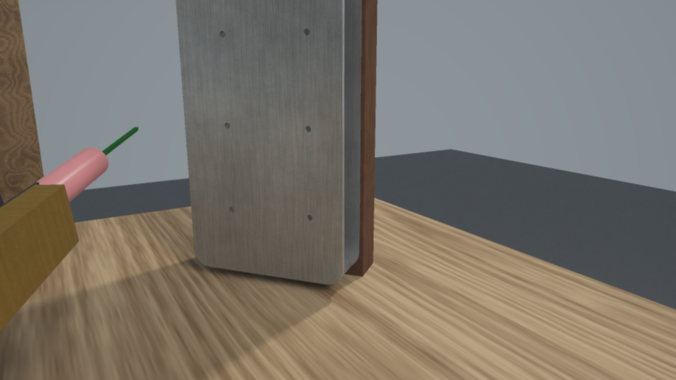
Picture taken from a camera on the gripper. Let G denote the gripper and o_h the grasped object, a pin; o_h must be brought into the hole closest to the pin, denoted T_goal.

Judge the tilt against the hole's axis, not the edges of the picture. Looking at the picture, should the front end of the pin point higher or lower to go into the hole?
lower
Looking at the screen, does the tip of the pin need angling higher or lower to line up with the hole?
Lower
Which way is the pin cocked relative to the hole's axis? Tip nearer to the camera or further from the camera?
further
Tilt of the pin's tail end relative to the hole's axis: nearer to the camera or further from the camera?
nearer
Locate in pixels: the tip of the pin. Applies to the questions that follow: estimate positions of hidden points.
[138, 127]
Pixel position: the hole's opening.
[227, 125]
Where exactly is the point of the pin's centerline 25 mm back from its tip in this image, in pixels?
[111, 147]
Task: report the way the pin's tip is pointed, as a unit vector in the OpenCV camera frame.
[0.00, -0.40, 0.92]
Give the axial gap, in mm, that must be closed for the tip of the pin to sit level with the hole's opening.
62 mm
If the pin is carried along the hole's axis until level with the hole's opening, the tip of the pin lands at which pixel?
[224, 114]
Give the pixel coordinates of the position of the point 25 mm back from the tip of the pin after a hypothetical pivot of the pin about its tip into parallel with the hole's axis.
[87, 134]
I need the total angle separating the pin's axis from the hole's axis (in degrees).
22
